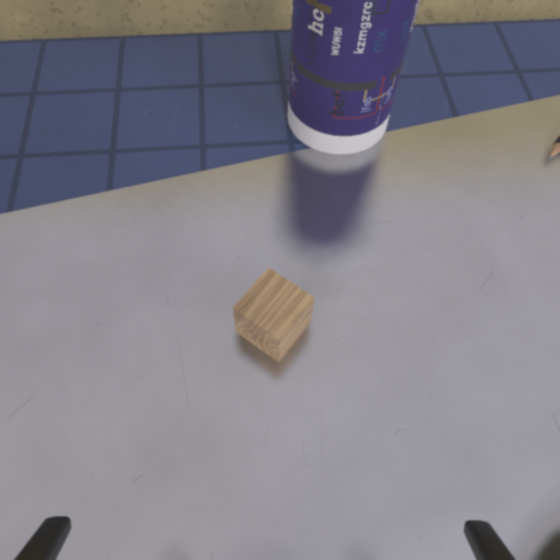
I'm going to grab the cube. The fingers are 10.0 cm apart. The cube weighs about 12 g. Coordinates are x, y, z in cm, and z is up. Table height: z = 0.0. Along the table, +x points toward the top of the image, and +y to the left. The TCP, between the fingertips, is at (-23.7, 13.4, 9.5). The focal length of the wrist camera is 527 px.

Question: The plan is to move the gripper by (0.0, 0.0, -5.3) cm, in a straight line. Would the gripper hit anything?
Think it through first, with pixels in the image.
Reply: Path of the gripper's tip: (268, 525) to (268, 539)
Height above the table: 9.5 cm to 4.2 cm
Nothing is in the way.
Answer: No

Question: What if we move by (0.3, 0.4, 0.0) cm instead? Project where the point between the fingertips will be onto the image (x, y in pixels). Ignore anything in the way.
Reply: (253, 513)

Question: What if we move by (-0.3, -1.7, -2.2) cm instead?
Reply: (328, 545)

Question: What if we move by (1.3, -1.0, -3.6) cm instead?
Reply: (299, 491)

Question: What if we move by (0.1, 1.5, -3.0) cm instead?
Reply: (217, 530)
